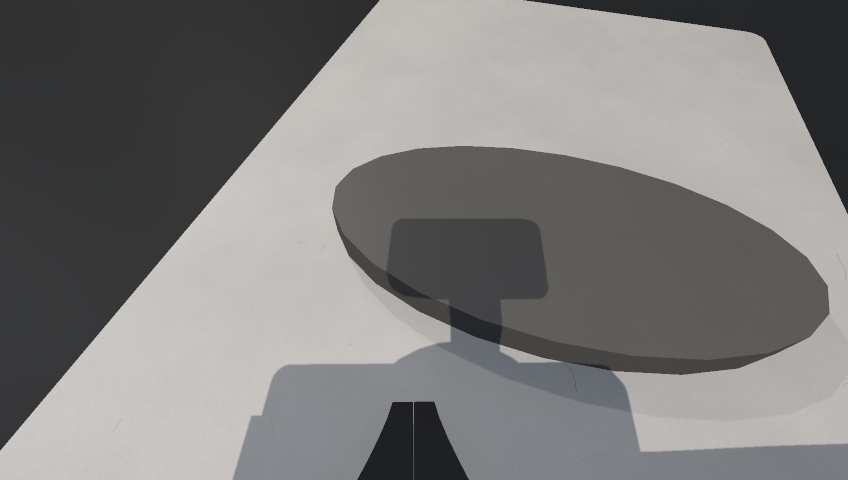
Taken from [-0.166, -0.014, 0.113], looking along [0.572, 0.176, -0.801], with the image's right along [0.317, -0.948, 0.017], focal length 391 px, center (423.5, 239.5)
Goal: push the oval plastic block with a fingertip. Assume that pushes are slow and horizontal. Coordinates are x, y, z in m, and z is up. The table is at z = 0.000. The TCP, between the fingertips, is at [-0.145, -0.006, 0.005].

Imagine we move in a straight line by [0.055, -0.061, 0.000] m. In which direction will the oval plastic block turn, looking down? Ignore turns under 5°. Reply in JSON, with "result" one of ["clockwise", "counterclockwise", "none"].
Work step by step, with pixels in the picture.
The push goes from [413, 426] to [658, 311].
In the picture, it goes mostly right.
The center of mass is at [555, 243].
The push's line passes below the center of mass.
Pushing right, below the center of mass, turns it counterclockwise.
Answer: {"result": "counterclockwise"}
